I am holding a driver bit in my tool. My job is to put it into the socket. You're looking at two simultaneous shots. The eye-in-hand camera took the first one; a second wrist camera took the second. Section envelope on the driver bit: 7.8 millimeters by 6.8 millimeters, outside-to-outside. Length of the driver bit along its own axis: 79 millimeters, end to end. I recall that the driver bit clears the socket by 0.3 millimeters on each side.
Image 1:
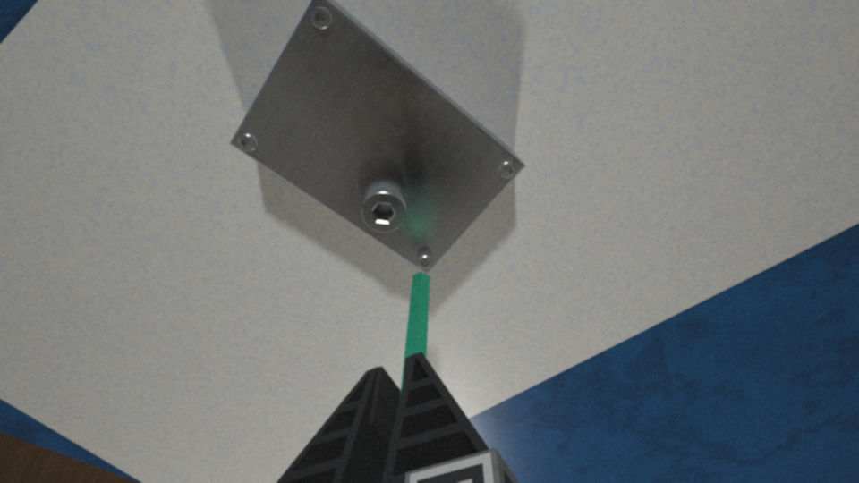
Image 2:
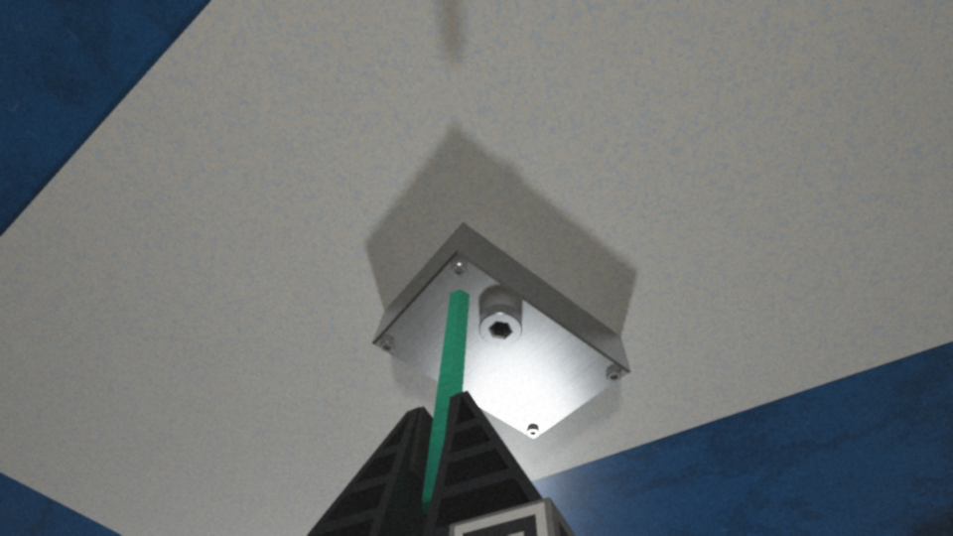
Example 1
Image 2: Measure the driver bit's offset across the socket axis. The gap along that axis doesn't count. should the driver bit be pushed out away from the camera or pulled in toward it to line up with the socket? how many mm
pushed out away from the camera, 23 mm
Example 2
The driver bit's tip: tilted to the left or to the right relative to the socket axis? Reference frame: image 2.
Left
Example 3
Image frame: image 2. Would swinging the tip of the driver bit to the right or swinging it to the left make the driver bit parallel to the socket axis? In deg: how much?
2° right
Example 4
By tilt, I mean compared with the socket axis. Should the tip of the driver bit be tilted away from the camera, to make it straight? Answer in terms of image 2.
No
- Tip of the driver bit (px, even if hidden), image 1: [421, 279]
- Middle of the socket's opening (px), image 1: [383, 213]
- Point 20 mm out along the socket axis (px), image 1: [378, 235]
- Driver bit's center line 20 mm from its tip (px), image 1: [418, 311]
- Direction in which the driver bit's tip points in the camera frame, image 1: [0.03, -0.50, 0.87]
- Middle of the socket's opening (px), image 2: [500, 330]
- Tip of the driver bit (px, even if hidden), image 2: [459, 297]
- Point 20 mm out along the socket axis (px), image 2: [498, 366]
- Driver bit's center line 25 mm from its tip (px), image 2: [455, 342]
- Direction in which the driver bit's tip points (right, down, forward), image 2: [0.03, -0.50, 0.87]
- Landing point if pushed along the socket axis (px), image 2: [462, 279]
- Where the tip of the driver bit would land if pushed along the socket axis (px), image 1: [421, 265]
